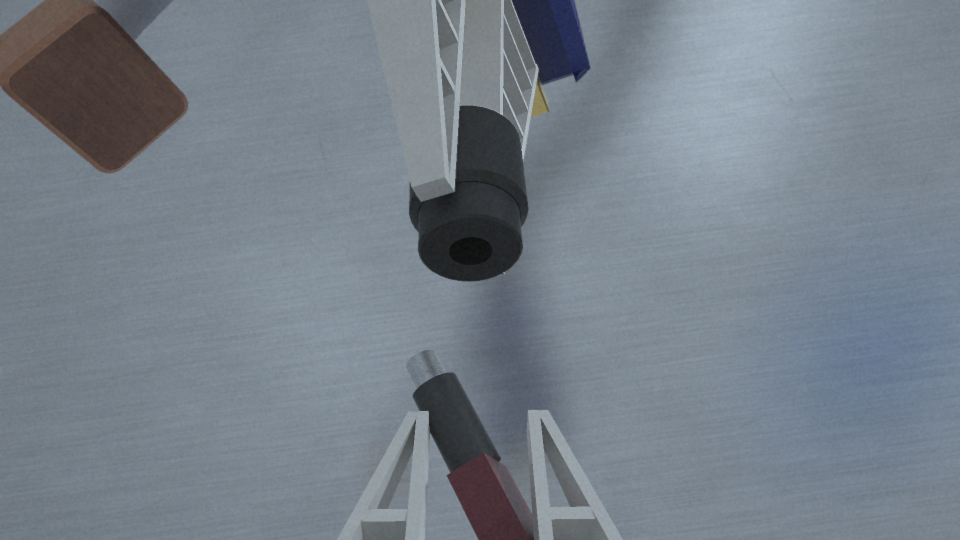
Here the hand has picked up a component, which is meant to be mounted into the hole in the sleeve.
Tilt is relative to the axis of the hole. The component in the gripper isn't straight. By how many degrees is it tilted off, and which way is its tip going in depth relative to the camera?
6°, tip toward the camera

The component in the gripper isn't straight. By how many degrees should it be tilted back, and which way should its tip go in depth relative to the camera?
6°, tip away from the camera

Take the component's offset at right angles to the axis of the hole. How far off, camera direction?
26 mm too far from the camera.

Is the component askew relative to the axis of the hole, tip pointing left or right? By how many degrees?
left, 25°

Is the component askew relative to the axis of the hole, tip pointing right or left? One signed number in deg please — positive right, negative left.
-25

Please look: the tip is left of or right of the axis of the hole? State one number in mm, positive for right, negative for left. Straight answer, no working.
-8

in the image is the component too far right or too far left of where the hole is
too far left
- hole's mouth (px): (470, 251)
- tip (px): (420, 358)
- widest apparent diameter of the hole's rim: 44 px
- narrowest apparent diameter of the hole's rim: 28 px
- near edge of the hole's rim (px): (471, 237)
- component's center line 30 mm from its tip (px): (501, 514)
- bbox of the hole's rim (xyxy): [448, 237, 492, 265]
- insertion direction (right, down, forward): [-0.05, -0.78, 0.62]
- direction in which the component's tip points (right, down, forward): [-0.47, -0.76, 0.45]
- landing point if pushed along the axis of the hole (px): (420, 344)
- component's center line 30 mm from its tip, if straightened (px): (418, 531)
